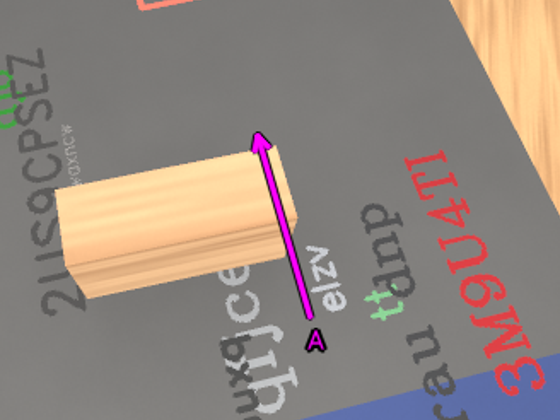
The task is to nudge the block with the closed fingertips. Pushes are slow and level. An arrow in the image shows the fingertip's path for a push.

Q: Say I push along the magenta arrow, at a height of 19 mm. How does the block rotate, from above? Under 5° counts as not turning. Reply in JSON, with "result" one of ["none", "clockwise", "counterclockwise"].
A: {"result": "counterclockwise"}
